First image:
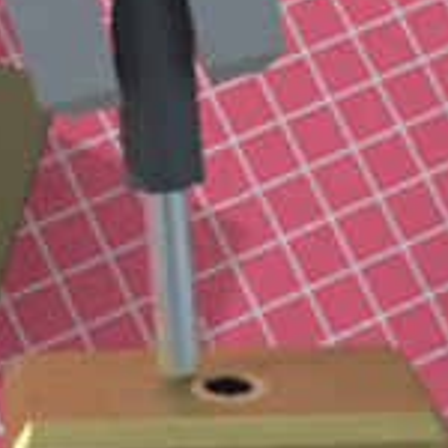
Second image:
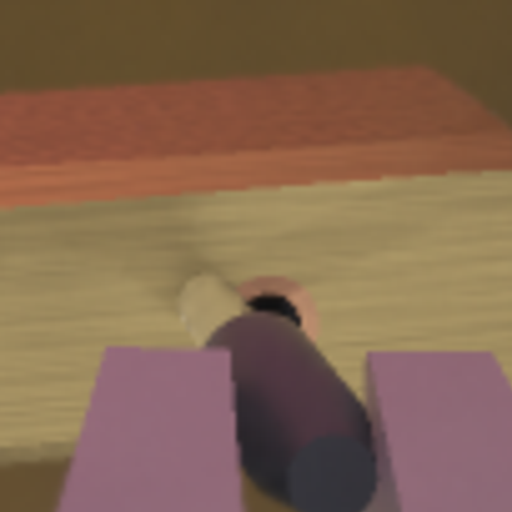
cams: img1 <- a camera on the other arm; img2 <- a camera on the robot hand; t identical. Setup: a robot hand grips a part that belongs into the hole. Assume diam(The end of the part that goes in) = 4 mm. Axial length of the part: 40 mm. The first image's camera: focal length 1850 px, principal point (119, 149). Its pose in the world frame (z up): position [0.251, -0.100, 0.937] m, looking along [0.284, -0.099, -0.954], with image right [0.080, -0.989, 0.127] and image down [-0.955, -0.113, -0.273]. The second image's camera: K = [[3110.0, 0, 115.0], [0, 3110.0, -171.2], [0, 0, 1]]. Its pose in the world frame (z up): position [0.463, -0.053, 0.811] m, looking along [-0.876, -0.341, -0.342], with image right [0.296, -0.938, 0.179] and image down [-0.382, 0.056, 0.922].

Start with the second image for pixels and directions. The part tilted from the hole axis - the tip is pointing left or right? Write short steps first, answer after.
Tip at (207, 302)
30 mm back along its center line: (297, 428)
If it were straight, that would be at (344, 474)
The difference has a component of 46.9 px left
At about 17.64 px/mm, that's 46.9 / 17.64 = 2.7 mm
Its rear end leans asin(2.7 / 30) = 5° that way, so its tip points right
Answer: Right
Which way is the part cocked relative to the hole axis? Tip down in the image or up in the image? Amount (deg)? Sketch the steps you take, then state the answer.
Tip at (207, 302)
30 mm back along its center line: (297, 428)
If it were straight, that would be at (344, 474)
The difference has a component of 47.8 px up in the image
At about 17.39 px/mm, that's 47.8 / 17.39 = 2.7 mm
Its rear end leans asin(2.7 / 30) = 5° that way, so its tip points down in the image
Answer: Down, 5°
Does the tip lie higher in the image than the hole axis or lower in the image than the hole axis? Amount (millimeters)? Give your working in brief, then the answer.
Tip at (207, 302), hole at (266, 327)
Gap along the axis ≈ 0.3 mm
Pushed straight in, it lands at (206, 300)
Its miss has a component of 31.1 px up in the image
Scale that way ≈ 14.89 px/mm
Offset = 31.1 / 14.89 = 2.1 mm
Answer: Higher, 2.1 mm
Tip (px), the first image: (181, 375)
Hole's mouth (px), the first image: (228, 386)
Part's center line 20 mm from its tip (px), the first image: (162, 160)
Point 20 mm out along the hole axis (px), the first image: (233, 173)
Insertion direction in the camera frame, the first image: [-0.01, 0.96, 0.27]
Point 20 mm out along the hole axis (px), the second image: (358, 437)
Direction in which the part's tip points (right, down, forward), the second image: [-0.13, -0.08, 0.99]
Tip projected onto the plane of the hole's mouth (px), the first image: (181, 378)
